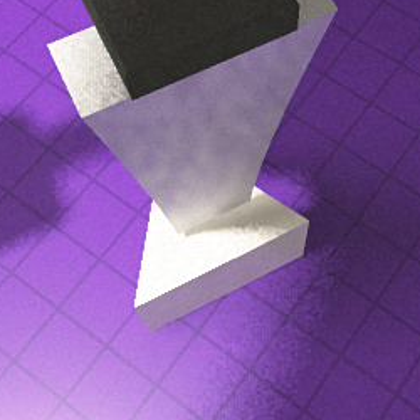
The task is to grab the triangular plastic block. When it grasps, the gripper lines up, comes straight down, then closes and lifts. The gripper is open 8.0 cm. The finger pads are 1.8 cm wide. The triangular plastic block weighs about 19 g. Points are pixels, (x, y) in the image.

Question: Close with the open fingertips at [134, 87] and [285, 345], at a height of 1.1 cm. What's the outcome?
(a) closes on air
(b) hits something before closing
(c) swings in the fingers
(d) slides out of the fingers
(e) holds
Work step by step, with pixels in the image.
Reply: Way in: clear.
The fingers overlap it by 1.5 cm from their tips.
Width at the pads: 3.6 cm
Once gripped, the pads press on it head-on.
Weight: about 19 g
Center of mass: [206, 235], 0.6 cm horizontally from the middle of where it's gripped
The pads can hold that.
Answer: e
